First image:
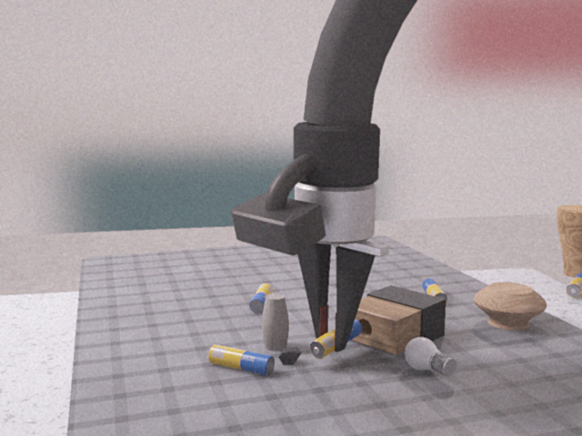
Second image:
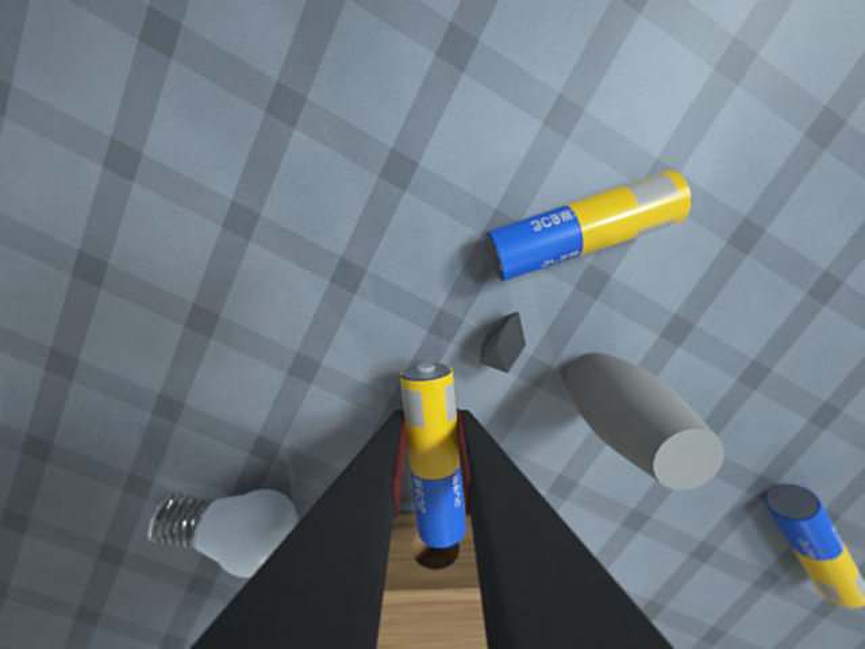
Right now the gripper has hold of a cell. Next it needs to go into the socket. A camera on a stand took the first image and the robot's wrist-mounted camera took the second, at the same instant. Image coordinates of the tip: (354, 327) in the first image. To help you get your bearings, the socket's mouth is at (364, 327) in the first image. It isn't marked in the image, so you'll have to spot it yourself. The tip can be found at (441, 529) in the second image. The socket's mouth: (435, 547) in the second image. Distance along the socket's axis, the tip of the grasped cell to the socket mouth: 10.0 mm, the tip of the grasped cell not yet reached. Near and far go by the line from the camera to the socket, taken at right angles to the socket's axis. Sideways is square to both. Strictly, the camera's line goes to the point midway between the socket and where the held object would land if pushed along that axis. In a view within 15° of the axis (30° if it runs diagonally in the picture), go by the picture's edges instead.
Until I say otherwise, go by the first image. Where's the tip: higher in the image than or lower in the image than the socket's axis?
higher

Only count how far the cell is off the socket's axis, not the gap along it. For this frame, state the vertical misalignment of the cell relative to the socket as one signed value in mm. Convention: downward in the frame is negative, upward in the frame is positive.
+3.5 mm

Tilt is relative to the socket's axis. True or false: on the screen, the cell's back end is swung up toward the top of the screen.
False

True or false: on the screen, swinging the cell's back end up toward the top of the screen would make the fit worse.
False

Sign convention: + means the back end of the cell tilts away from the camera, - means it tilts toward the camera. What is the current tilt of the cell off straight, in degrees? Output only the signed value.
-2

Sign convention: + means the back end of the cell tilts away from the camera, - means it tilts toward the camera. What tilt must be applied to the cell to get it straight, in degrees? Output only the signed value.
+2
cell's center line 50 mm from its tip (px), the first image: (317, 350)
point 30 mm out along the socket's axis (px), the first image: (340, 337)
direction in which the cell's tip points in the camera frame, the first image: [0.64, -0.22, 0.74]
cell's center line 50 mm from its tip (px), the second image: (425, 370)
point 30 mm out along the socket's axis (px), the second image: (435, 465)
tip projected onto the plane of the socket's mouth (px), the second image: (441, 555)
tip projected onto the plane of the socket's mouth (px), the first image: (362, 323)
